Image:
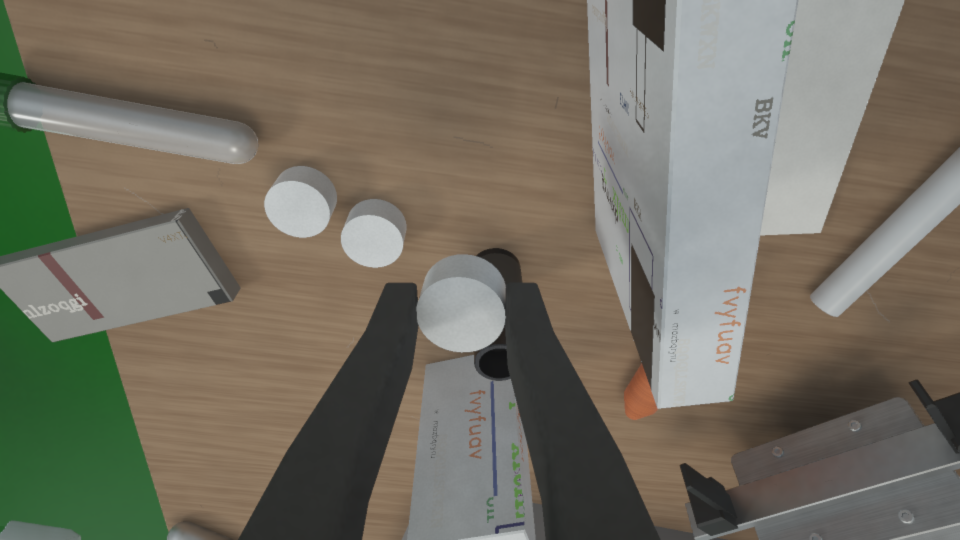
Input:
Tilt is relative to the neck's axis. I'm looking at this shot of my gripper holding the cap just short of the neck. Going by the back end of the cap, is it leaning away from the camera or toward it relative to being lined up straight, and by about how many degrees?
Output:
Toward the camera, 7°

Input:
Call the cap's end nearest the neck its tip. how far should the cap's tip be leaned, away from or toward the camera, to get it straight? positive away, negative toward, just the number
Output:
-7°

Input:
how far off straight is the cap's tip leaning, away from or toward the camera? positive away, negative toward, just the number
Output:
+7°

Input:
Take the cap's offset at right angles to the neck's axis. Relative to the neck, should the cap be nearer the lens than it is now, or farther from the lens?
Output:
Farther

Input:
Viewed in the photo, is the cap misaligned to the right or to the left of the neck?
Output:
Left

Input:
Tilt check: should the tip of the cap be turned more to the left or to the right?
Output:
left

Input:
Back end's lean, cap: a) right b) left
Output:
b

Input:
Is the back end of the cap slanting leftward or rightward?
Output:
It slants leftward.
